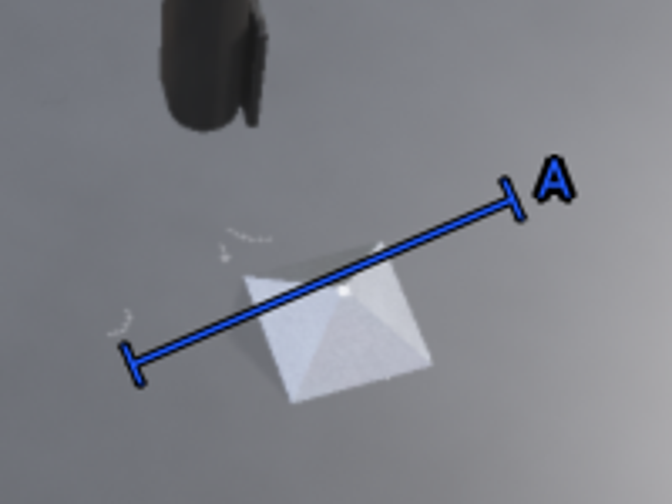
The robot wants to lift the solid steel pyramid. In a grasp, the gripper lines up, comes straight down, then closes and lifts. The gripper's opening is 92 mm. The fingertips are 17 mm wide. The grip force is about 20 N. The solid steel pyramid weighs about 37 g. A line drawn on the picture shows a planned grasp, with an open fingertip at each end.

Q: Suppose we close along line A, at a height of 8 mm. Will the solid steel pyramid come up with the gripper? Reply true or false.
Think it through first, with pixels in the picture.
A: Open fingertips: (132, 364) and (512, 199)
Way in: clear.
The fingers overlap it by 5 mm from their tips.
They meet a corner or a slope.
That's too steep for friction to hold.
Answer: false
